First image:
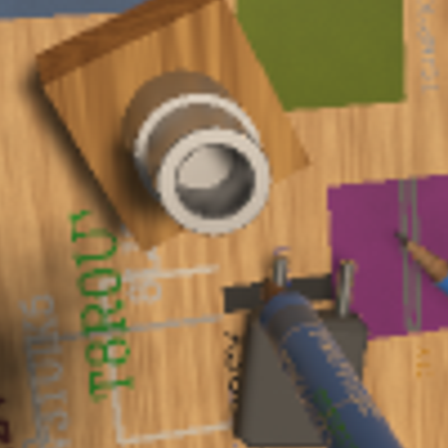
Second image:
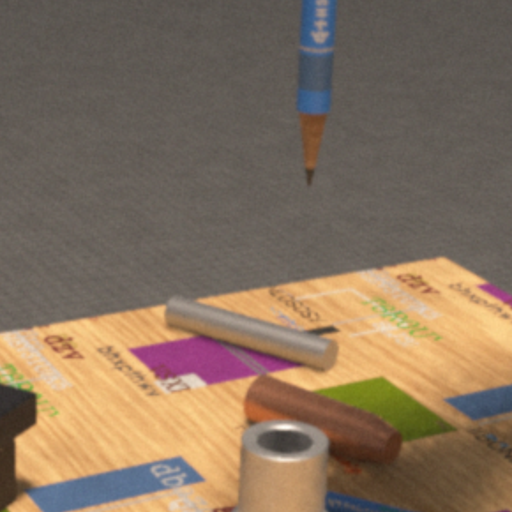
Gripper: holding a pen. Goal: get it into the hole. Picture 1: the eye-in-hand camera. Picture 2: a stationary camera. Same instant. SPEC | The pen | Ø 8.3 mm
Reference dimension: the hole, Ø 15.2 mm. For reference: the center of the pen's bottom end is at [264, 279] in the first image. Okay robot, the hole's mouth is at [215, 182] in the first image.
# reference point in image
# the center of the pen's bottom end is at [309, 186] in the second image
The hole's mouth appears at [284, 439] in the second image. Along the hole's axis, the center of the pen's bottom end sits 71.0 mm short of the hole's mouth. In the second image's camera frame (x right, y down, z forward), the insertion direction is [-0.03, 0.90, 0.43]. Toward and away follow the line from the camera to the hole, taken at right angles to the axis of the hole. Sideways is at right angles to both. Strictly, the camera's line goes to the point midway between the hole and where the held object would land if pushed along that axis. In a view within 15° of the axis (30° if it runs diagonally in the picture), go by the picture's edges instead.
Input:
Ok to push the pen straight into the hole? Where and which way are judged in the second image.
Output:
No. Move the pen 2.5 mm left. Then guide it straight in.
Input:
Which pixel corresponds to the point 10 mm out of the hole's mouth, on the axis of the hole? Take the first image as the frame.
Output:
[222, 194]
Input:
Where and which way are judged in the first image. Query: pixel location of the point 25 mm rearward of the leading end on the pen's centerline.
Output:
[294, 329]
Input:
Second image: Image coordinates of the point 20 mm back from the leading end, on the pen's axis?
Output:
[313, 107]
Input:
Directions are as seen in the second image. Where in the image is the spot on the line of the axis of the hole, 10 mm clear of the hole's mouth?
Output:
[286, 405]
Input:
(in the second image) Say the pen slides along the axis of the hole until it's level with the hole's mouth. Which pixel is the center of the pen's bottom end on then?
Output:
[294, 440]
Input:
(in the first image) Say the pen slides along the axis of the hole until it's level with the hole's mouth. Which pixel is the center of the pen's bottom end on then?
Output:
[205, 175]
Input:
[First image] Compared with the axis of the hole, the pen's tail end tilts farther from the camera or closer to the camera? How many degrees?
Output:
0°
